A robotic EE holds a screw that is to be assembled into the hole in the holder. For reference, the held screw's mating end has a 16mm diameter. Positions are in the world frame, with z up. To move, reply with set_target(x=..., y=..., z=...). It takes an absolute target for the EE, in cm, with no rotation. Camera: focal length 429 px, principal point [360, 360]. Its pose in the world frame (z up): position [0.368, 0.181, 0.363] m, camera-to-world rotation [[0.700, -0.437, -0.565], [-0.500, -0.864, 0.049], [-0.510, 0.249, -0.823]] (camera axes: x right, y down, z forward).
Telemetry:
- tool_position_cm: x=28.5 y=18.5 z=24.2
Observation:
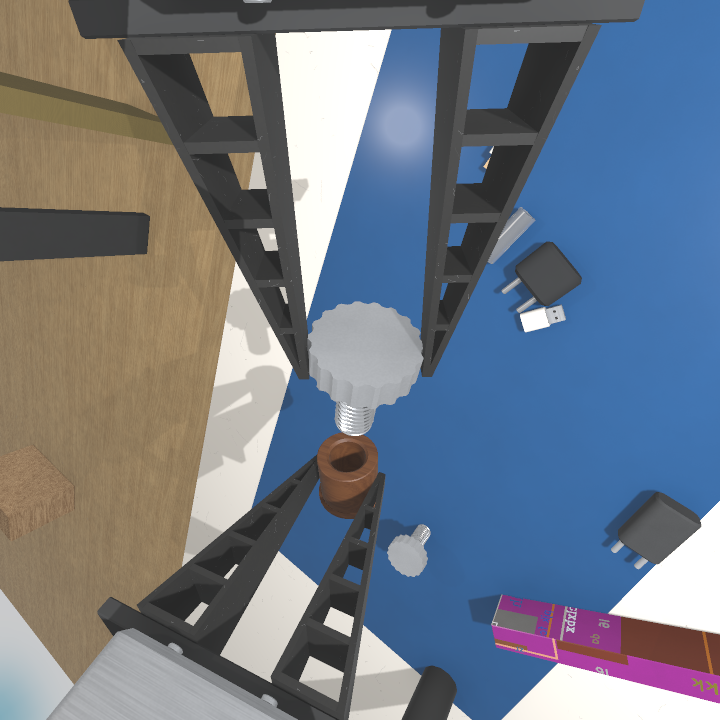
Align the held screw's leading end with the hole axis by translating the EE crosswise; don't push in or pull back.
set_target(x=28.2, y=18.9, z=24.1)
